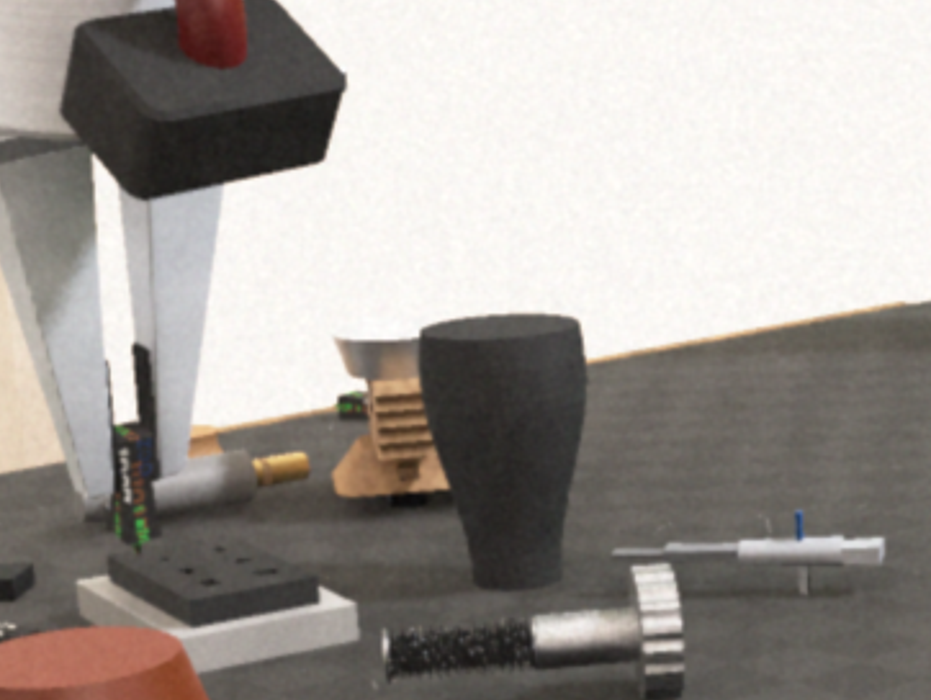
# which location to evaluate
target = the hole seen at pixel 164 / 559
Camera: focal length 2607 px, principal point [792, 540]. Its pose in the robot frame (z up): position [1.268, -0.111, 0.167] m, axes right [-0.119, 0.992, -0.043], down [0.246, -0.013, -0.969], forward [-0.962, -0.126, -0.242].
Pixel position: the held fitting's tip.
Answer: [137, 553]
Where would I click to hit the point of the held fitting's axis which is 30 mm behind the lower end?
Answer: [127, 438]
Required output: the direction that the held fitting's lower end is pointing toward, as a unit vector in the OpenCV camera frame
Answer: [-0.03, 0.90, 0.44]
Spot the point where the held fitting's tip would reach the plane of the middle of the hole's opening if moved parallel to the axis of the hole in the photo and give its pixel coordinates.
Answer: [139, 569]
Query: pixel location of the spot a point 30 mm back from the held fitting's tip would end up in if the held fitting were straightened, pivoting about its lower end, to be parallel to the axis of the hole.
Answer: [124, 430]
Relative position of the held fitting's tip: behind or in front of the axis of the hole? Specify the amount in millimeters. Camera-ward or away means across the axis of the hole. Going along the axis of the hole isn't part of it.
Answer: Unclear from this view: somewhere between 14.0 mm in front and 2.0 mm in front. I'd look again from closer, or from another side.
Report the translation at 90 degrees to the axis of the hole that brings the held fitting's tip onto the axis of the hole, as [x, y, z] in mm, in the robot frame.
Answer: [-9.6, 2.9, 0.0]
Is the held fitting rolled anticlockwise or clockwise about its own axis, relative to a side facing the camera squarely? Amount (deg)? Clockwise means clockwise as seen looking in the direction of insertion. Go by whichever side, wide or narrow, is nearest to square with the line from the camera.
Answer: Hard to tell from this view: somewhere between 23 deg clockwise and 41 deg anticlockwise. A closer look or another angle would help.
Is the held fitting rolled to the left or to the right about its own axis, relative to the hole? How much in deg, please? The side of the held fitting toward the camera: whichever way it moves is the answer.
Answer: Can't tell exactly from this view: probably between 16 deg left and 47 deg right. I'd look again from closer, or from another side.
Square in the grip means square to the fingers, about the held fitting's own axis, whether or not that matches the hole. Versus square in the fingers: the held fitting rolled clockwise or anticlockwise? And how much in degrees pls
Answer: Can't tell exactly from this view: somewhere between 61 deg clockwise and 3 deg anticlockwise. I'd look again from closer, or from another side.
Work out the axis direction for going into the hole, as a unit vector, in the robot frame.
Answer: [0.00, 0.00, -1.00]
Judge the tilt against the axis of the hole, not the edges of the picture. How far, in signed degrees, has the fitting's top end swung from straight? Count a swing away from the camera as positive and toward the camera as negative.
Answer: -13°
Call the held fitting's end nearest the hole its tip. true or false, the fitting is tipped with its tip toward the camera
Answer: false
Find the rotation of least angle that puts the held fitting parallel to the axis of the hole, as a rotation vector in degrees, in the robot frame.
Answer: [6, -12, 0]
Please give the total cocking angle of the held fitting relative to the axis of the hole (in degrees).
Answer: 13 deg
